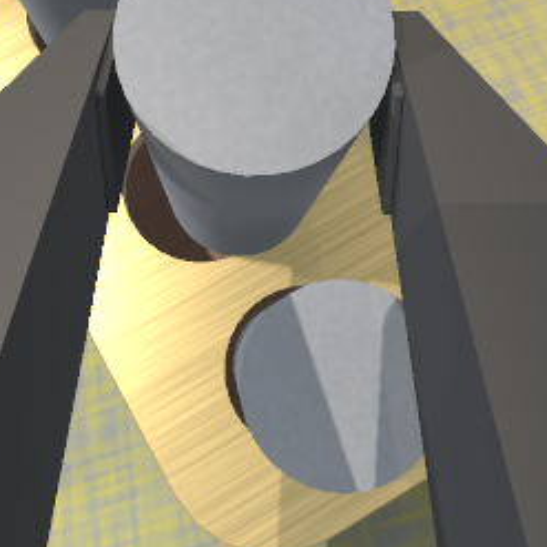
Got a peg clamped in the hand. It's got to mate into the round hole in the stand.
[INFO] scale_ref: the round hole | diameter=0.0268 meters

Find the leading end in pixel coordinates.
(239, 185)
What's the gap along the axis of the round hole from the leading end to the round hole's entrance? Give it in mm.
Hard to tell when looking along the axis: roughly 0 to 9 mm. A look from the side would help.
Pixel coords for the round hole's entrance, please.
(201, 182)
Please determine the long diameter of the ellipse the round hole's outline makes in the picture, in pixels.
160 px
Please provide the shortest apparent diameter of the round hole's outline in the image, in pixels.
157 px
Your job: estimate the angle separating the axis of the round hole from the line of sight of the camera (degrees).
9°
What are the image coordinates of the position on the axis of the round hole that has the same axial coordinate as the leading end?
(201, 179)
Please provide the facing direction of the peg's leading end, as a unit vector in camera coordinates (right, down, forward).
[-0.02, 0.21, 0.98]
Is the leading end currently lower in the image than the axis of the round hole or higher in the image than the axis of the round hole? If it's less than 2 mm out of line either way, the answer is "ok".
ok
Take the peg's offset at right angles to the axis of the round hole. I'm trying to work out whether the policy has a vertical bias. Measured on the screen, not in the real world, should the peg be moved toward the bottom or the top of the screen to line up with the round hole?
Top
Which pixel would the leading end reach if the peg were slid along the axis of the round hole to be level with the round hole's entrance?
(239, 187)
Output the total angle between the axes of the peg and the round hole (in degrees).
0°
